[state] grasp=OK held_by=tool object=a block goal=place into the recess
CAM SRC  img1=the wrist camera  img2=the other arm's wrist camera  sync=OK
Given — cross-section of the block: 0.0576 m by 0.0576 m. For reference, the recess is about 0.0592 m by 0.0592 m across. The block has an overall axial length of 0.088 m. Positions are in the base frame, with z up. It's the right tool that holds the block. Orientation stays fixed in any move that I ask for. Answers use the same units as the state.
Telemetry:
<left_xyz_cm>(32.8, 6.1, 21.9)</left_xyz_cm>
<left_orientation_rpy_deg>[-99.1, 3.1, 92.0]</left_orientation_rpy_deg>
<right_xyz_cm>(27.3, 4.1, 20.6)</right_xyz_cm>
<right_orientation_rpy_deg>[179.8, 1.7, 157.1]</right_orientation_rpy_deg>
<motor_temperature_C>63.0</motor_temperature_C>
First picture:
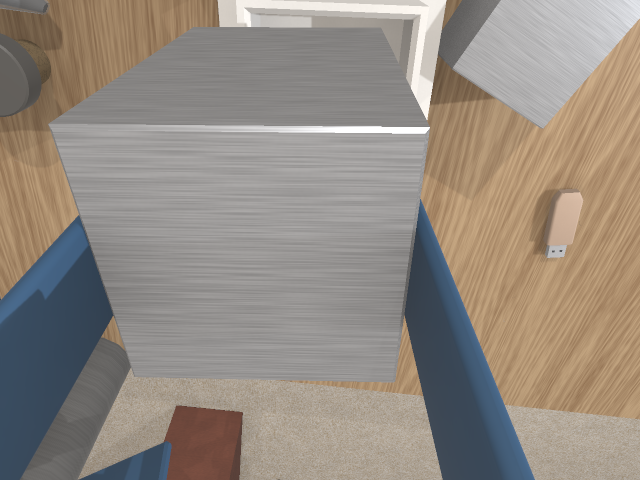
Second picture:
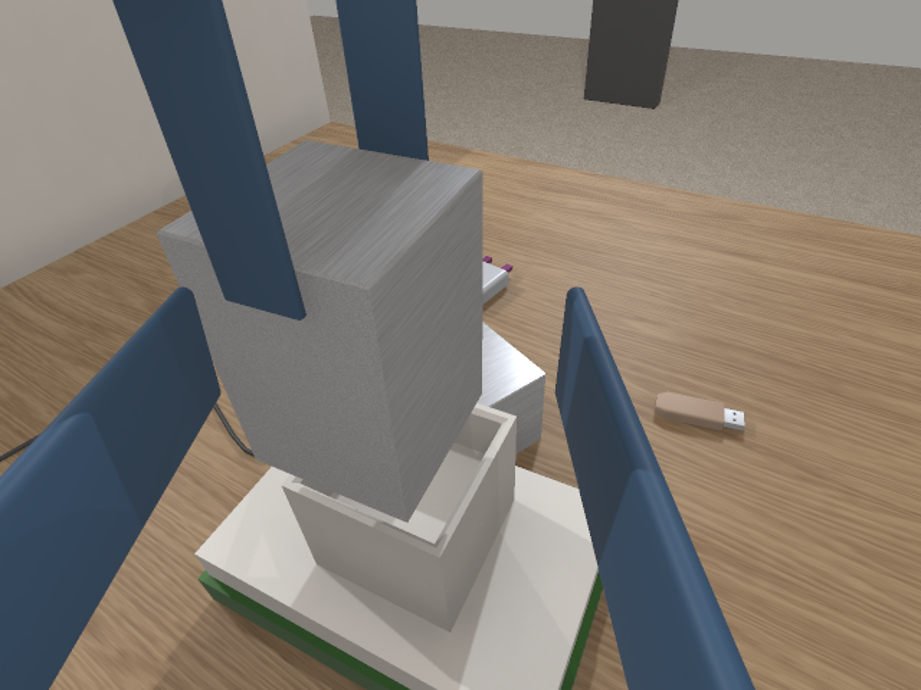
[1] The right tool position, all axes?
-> (27.3, 4.1, 20.6)
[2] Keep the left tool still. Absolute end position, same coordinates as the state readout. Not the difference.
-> (32.8, 6.1, 21.9)
